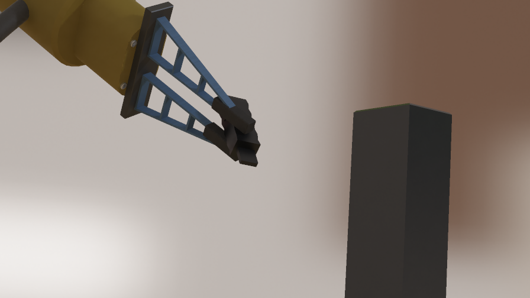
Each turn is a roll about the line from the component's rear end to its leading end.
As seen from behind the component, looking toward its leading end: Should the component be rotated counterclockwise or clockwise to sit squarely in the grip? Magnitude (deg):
Clockwise, 7°
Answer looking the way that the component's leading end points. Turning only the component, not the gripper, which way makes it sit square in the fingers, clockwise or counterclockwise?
Clockwise
